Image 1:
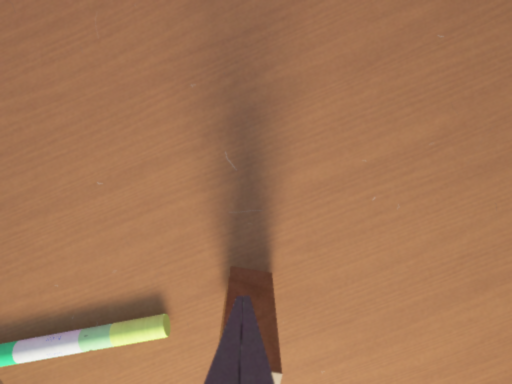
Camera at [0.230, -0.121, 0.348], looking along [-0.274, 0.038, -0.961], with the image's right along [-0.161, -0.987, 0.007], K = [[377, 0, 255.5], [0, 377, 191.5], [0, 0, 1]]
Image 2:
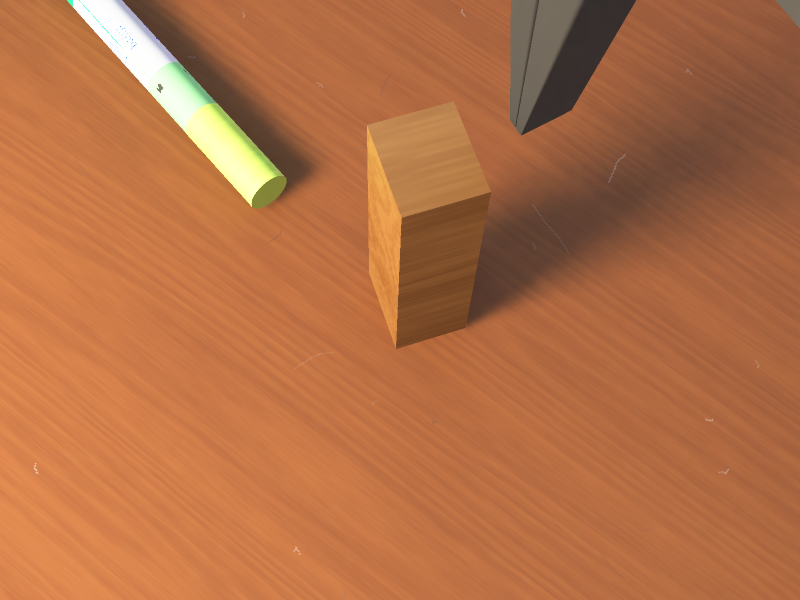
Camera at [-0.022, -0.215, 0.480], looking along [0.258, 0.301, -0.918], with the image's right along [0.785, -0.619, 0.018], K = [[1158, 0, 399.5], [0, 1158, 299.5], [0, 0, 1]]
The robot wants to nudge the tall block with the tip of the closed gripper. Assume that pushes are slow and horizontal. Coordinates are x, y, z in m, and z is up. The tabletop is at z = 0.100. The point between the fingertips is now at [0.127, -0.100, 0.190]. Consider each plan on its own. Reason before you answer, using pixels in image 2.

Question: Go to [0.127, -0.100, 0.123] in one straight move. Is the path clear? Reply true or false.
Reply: Path of the gripper's tip: [540, 118] to [514, 223]
Height above the table: 0.090 m to 0.023 m
Nothing is in the way.
Answer: true

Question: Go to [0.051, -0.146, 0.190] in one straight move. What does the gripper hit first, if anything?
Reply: Path of the gripper's tip: [540, 118] to [435, 386]
Height above the table: 0.090 m to 0.090 m
After 0.025 m, a finger hits the tall block at [482, 174].
Answer: The tall block
